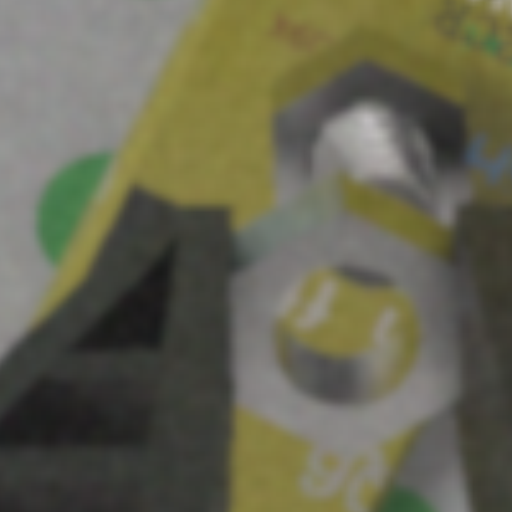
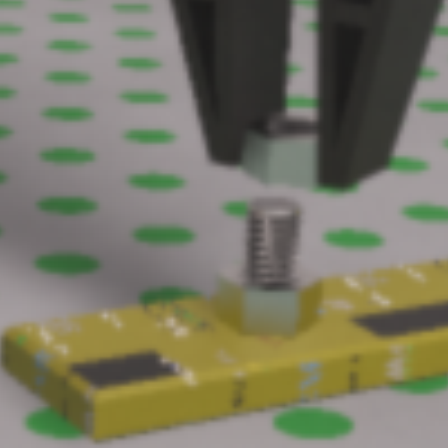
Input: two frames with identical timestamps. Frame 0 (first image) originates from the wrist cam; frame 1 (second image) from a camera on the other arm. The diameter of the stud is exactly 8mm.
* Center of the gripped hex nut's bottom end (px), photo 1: (343, 287)
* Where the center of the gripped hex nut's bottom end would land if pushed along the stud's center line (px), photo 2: (294, 204)
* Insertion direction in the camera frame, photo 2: [-0.07, 0.98, 0.20]

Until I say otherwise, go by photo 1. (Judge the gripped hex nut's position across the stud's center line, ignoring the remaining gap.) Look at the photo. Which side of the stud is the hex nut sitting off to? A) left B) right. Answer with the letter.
A
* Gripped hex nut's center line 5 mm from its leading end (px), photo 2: (296, 140)

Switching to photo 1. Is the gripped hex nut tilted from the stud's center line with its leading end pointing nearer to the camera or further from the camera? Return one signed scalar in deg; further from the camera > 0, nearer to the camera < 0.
3
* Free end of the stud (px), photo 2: (274, 203)

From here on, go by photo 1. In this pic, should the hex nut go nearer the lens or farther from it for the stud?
Nearer

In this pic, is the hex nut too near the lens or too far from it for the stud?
Too far
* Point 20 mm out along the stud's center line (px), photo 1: (394, 396)
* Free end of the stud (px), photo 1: (378, 232)
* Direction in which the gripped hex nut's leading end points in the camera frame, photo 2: [-0.04, 0.97, 0.25]
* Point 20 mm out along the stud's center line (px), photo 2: (282, 63)
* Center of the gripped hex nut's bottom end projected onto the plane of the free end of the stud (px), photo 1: (341, 255)
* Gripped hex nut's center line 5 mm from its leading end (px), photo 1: (345, 323)
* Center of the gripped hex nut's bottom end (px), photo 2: (295, 174)

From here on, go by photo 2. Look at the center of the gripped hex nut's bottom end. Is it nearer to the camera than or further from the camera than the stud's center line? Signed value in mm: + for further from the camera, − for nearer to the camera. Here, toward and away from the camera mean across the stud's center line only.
0
